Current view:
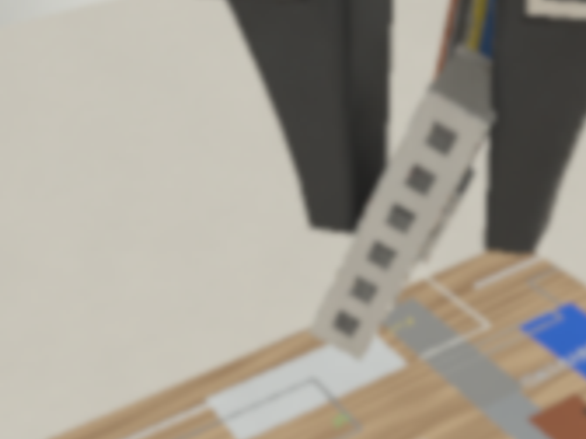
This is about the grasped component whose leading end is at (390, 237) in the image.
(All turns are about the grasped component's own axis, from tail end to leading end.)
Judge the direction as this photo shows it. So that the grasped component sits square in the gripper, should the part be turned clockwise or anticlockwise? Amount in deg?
Anticlockwise, 26°
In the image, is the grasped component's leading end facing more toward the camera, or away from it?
Toward
